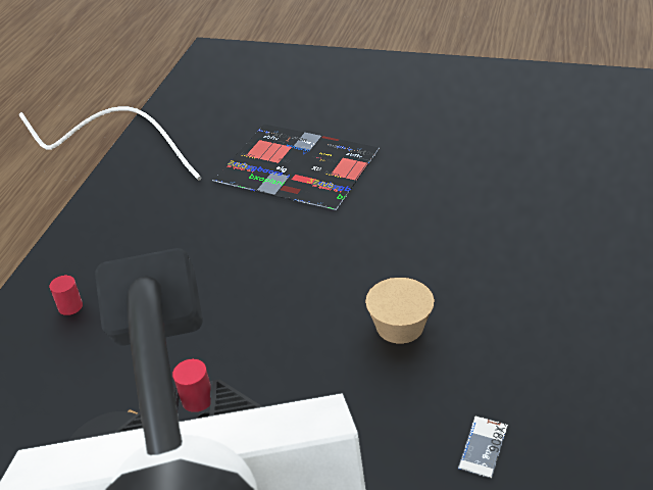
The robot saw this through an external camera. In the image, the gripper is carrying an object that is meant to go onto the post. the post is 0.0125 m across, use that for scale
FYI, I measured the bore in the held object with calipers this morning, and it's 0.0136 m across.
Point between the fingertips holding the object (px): (195, 387)
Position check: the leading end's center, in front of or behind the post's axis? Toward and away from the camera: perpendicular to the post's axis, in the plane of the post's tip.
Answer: Behind
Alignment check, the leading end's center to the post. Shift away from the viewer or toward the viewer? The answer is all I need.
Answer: Toward
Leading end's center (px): (197, 399)
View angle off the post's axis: 39 deg
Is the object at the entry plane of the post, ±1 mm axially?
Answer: No
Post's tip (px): (205, 420)
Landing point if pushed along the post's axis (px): (201, 413)
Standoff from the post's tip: 0.0123 m
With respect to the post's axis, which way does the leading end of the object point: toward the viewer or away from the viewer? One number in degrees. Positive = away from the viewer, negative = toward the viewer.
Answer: -1
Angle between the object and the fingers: 61 deg
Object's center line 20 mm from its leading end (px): (190, 375)
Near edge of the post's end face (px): (207, 428)
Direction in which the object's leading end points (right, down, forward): [0.10, 0.76, 0.65]
